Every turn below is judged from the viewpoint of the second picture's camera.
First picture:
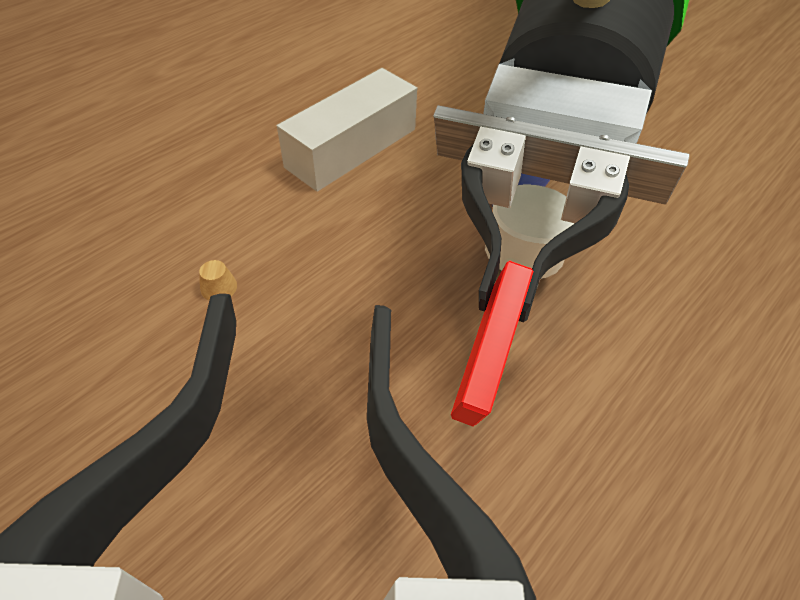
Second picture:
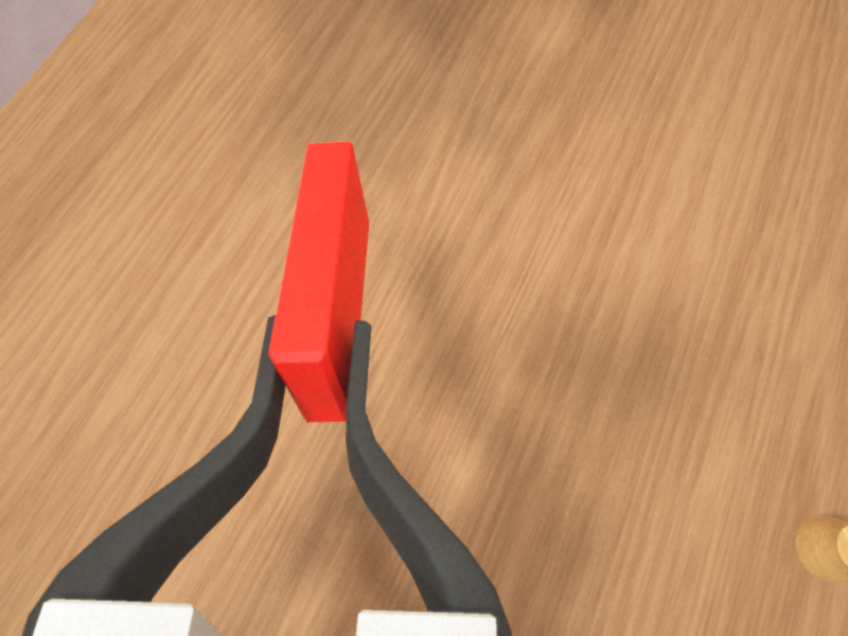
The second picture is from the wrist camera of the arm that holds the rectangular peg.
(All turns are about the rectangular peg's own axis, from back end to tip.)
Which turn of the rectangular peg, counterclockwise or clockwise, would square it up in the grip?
Clockwise
